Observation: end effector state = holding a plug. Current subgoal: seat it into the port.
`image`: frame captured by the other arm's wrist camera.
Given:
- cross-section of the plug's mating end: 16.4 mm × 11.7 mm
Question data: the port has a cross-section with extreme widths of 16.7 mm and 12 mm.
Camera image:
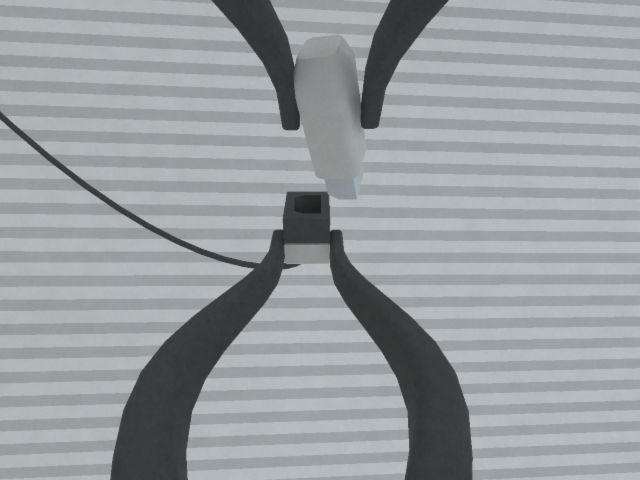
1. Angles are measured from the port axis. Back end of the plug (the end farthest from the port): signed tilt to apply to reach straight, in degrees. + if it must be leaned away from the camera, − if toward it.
14°
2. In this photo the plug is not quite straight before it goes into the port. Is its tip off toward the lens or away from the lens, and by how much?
Away from the lens, 14°
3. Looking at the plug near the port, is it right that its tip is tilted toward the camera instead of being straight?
No
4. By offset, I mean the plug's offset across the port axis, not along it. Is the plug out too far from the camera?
No
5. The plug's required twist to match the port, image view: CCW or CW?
CCW
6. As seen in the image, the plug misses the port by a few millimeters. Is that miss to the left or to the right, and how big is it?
To the right, 15.7 mm
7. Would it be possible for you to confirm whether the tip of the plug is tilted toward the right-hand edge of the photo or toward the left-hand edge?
It is tilted toward the right-hand edge.
